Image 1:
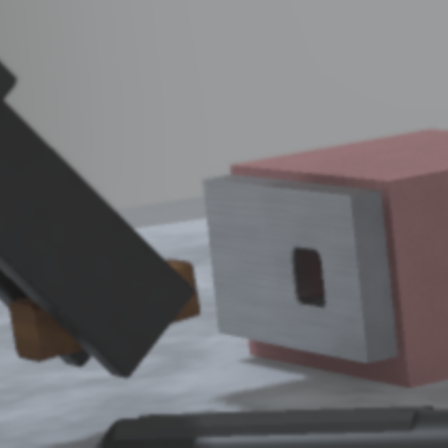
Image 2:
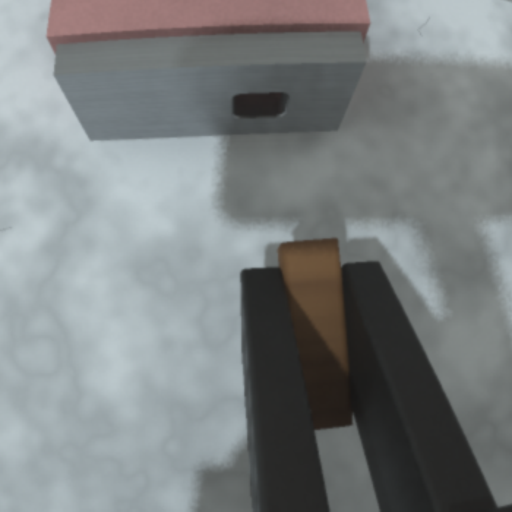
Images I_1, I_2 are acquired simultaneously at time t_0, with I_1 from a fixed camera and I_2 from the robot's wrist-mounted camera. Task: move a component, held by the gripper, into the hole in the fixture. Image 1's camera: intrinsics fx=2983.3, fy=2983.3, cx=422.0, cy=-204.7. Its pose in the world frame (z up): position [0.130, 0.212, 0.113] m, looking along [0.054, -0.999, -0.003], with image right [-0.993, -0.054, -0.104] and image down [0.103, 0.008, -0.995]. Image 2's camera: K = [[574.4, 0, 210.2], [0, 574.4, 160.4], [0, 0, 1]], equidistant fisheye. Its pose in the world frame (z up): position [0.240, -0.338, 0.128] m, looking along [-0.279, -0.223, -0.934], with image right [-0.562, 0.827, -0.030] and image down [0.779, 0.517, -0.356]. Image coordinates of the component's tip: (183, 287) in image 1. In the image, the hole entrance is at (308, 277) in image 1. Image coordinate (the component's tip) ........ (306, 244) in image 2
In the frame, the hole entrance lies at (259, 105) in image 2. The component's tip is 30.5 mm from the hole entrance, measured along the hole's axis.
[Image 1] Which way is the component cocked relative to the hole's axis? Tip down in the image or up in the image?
up
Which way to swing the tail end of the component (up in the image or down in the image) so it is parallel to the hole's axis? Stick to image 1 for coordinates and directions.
up
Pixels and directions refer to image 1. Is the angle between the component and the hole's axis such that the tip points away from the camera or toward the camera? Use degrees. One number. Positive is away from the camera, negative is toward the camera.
1
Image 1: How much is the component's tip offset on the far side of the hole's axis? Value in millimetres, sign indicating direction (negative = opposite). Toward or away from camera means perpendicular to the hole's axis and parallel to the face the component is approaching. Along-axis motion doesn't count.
-7.3
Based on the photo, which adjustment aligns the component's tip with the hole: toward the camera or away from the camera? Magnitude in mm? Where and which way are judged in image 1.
away, 7.3 mm
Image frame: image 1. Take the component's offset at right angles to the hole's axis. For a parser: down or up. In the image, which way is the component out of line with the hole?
up
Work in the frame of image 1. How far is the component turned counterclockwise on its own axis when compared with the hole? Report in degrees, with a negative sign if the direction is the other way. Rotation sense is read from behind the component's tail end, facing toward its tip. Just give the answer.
0
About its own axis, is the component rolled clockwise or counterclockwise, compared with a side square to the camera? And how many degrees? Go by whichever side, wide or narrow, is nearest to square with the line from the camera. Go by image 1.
clockwise, 12°
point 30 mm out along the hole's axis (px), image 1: (171, 306)
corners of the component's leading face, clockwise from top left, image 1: (165, 257), (193, 261), (202, 316), (174, 312)
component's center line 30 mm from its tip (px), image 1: (40, 327)
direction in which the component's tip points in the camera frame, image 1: [0.81, -0.15, 0.56]
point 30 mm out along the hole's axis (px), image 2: (269, 248)
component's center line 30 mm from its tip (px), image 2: (319, 407)
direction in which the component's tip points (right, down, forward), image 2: [-0.06, -0.95, 0.30]
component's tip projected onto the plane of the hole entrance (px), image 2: (293, 95)
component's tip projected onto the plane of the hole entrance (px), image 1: (323, 258)
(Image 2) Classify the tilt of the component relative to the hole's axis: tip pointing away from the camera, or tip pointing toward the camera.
toward
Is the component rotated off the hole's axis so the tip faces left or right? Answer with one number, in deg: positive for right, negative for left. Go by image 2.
-1
